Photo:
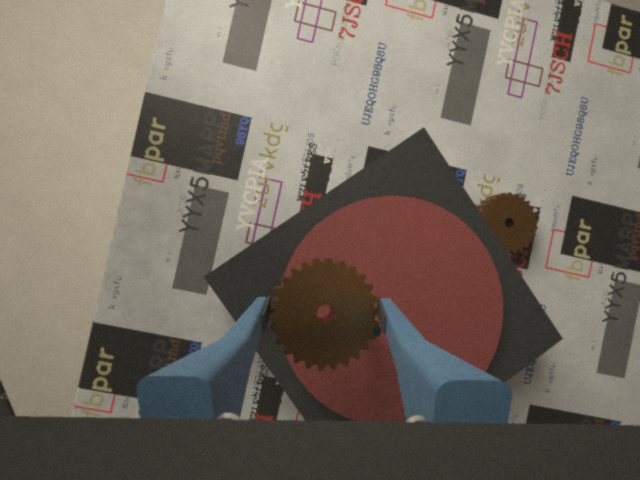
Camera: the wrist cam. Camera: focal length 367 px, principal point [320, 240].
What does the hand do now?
Swing the held gear's back end 2.8° down in the image, pivoting on its leading end. Move the held gear 26 mm right and 14 mm down in the image. Then slide it straight on.
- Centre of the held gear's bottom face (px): [321, 309]
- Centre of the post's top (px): [374, 331]
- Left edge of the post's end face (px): [368, 331]
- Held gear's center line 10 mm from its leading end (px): [324, 313]
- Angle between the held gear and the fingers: 19.1°
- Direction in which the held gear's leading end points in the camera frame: [-0.11, 0.05, 0.99]
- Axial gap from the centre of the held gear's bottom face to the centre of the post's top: 18 mm
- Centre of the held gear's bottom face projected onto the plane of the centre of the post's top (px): [318, 301]
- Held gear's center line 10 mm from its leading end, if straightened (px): [324, 314]
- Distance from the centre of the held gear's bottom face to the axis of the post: 29 mm
